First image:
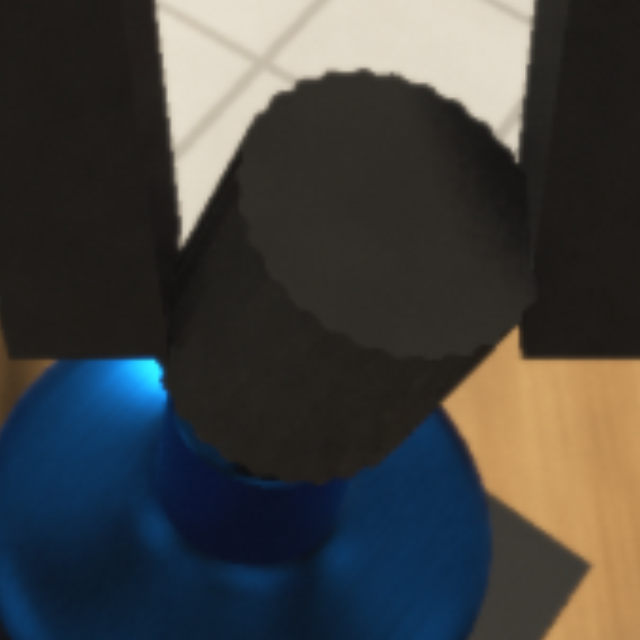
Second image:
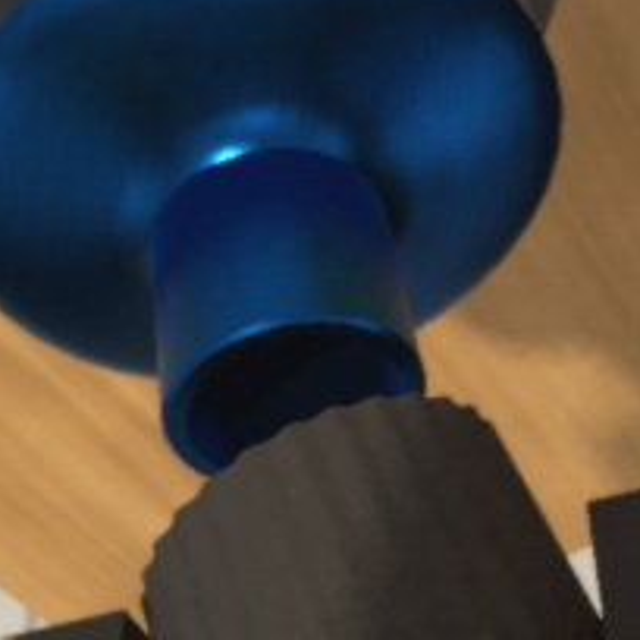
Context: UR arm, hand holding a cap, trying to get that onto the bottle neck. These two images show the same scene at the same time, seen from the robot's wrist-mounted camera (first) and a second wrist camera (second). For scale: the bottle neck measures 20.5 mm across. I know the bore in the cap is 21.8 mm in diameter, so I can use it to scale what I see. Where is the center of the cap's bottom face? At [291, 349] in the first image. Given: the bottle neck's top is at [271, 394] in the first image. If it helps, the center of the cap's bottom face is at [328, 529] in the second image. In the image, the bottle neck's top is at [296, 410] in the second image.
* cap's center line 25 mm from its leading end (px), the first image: [390, 217]
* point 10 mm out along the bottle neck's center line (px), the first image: [285, 338]
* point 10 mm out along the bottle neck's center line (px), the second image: [315, 533]
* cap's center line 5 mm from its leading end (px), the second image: [355, 595]
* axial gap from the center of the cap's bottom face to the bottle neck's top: 10 mm
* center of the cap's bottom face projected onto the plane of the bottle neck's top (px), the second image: [309, 413]
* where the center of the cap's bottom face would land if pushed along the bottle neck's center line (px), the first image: [278, 402]
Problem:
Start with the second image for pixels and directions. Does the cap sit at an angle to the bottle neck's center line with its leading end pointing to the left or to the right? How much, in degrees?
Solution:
left, 12 degrees
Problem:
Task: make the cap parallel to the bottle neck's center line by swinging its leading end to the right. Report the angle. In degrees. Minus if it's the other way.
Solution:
+12
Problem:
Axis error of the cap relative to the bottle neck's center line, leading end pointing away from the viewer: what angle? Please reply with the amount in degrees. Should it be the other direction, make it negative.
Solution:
-2
